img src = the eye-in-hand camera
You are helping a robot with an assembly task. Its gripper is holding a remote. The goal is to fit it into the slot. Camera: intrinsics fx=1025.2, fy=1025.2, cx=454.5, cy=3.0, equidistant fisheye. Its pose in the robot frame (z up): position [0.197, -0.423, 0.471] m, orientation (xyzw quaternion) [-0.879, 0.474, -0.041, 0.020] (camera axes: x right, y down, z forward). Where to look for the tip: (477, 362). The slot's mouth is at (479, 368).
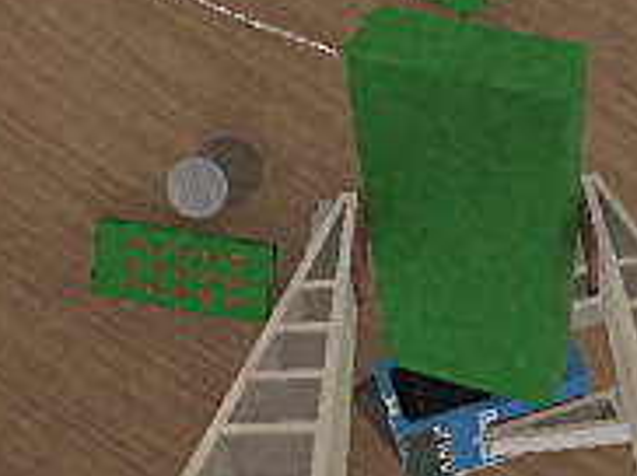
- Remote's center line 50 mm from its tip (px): (470, 199)
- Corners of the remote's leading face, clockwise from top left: (411, 319), (566, 361), (548, 408), (388, 362)
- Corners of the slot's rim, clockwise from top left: (385, 368), (548, 313), (574, 367), (406, 425)
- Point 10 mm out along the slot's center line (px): (478, 348)
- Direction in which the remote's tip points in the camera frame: [0.04, 0.82, 0.57]
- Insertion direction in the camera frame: [0.05, 0.72, 0.69]
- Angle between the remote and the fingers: 77°
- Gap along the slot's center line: 3.1 mm
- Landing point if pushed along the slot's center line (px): (478, 369)
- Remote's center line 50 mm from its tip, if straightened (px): (466, 234)
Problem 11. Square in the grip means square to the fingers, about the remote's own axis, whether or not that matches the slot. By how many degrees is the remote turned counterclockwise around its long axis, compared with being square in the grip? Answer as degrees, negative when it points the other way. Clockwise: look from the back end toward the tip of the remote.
-23
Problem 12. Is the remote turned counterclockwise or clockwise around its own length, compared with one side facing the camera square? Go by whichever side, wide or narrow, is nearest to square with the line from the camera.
Clockwise
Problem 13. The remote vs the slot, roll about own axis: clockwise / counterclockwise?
Clockwise
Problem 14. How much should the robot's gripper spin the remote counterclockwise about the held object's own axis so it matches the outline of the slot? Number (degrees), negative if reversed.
+40
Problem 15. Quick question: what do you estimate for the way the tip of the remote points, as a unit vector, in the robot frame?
[-0.61, -0.49, -0.63]
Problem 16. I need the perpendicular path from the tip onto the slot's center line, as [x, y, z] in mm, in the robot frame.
[0.2, -0.3, 0.0]
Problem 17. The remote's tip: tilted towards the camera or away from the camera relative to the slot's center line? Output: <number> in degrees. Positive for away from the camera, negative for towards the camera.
-9
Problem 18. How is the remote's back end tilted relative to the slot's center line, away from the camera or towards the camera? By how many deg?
Away, 9°
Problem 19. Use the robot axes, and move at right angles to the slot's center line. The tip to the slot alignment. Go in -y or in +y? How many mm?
-y, 0.3 mm
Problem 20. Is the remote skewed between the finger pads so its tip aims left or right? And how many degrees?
Left, 1°
